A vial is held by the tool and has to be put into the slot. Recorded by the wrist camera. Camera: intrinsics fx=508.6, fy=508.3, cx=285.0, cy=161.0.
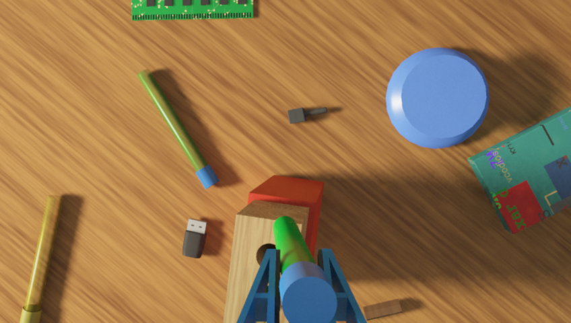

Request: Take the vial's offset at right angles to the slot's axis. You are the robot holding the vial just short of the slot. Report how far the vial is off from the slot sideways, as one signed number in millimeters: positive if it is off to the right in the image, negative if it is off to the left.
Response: +10 mm
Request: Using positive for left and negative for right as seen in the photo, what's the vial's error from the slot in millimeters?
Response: -10 mm
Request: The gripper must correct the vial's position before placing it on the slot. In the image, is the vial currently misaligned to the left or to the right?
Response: To the right
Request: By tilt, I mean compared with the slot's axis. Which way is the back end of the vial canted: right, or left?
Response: It's canted right.
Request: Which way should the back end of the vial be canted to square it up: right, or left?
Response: It should be canted left.
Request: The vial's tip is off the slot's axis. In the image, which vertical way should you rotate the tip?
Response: Up
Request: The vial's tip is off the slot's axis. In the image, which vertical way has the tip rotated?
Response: Down
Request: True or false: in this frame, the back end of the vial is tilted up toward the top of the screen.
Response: True
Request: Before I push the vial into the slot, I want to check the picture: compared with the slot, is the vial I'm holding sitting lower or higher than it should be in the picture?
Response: higher
